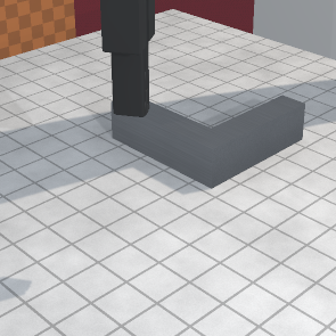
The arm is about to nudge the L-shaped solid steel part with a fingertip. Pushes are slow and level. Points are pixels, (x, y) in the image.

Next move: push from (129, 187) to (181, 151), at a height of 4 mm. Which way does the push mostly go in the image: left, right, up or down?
right

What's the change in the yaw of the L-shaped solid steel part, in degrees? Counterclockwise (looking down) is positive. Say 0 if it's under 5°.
-12
